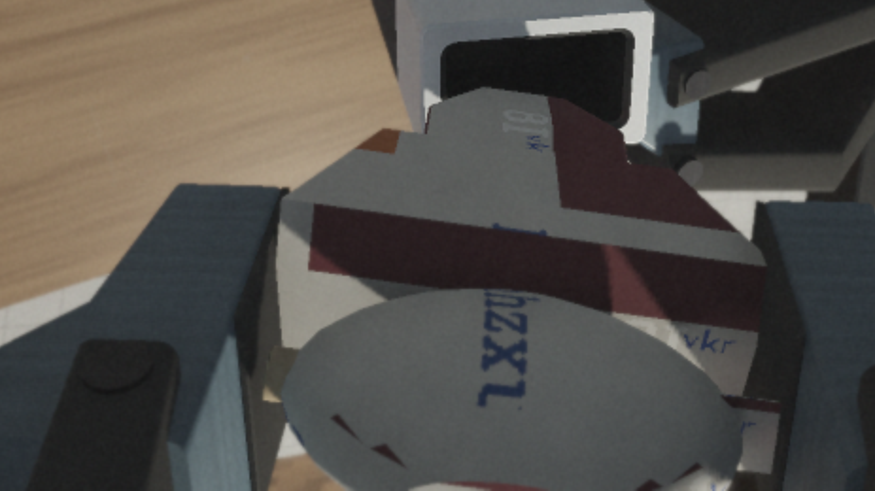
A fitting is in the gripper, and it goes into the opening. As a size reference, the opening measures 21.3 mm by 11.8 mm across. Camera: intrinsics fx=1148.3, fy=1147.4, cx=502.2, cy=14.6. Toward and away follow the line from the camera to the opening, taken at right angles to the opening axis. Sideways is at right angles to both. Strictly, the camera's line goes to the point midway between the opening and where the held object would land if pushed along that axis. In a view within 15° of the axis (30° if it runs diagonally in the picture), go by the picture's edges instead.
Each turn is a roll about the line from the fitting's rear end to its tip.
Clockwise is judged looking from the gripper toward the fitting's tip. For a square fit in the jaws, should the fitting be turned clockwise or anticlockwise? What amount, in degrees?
anticlockwise, 8 degrees
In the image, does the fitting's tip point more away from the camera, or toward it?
away
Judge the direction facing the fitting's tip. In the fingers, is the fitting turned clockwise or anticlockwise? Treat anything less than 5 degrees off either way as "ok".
anticlockwise
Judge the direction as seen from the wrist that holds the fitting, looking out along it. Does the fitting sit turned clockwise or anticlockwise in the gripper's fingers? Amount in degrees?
clockwise, 8 degrees
